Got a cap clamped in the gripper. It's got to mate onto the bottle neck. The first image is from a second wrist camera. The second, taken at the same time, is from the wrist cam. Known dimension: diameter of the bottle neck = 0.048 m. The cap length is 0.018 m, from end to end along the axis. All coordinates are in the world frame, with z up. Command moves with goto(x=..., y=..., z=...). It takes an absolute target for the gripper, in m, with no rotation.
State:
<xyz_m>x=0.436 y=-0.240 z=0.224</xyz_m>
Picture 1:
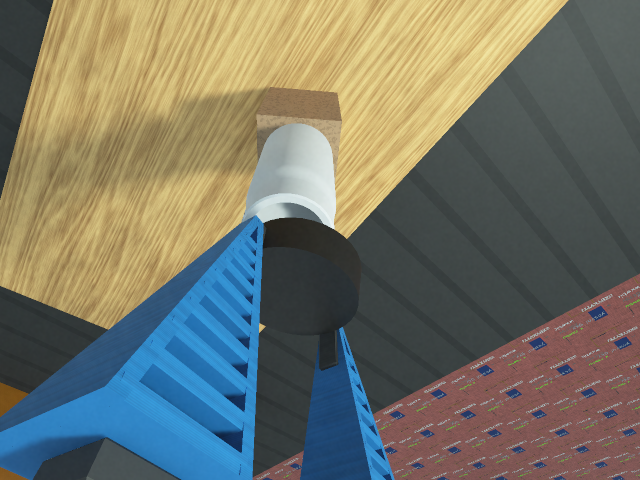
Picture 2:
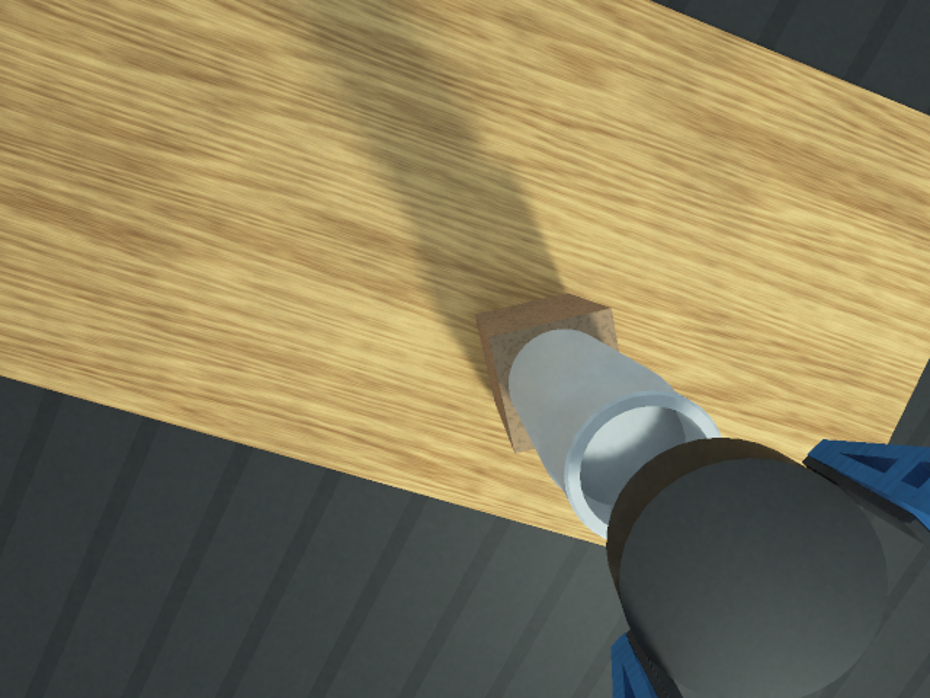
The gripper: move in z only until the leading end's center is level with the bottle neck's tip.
goto(x=0.436, y=-0.240, z=0.195)
